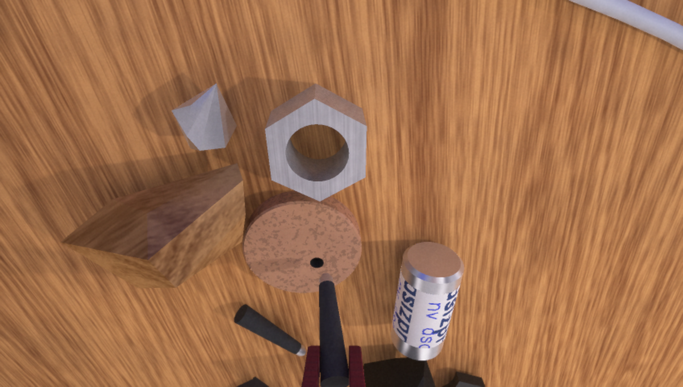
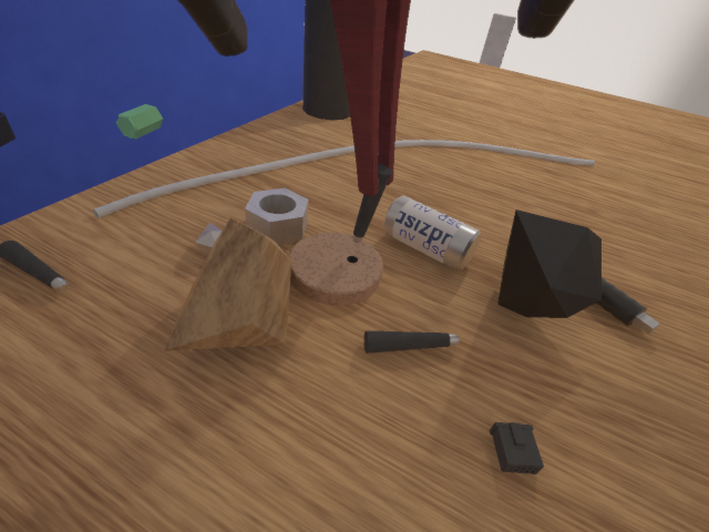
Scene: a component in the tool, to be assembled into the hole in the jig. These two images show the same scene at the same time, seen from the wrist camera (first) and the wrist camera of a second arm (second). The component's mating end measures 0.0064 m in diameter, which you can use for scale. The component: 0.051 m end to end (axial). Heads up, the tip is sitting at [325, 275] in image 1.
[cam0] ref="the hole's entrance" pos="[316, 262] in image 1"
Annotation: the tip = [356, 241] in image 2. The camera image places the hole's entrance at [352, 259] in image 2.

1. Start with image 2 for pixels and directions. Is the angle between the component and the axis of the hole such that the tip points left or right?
left
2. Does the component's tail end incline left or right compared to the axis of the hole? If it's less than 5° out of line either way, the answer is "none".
right
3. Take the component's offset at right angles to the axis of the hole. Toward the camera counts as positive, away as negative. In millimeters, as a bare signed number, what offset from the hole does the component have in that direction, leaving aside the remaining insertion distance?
-4.8
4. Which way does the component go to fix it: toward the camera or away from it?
Toward the camera, 4.8 mm.
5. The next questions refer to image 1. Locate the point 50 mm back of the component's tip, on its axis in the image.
[335, 381]
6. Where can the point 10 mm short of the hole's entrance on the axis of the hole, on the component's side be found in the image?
[316, 276]
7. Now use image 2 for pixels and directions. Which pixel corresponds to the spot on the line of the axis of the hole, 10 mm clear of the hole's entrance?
[354, 246]
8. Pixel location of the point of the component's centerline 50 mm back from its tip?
[381, 170]
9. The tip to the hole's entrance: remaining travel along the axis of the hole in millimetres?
10.9 mm
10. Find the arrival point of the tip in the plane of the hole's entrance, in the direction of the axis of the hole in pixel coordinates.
[354, 254]
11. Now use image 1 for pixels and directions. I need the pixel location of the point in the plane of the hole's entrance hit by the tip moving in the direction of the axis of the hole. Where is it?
[325, 260]
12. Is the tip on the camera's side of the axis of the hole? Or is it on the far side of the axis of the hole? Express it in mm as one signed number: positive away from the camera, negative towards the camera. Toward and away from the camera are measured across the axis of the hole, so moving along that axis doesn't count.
-1.9
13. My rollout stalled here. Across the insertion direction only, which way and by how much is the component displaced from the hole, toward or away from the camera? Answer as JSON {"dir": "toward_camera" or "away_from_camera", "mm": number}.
{"dir": "toward_camera", "mm": 1.9}
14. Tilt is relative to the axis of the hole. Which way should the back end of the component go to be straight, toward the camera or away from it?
Toward the camera, by 8°.
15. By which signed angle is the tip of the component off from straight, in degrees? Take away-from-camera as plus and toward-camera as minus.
-8°
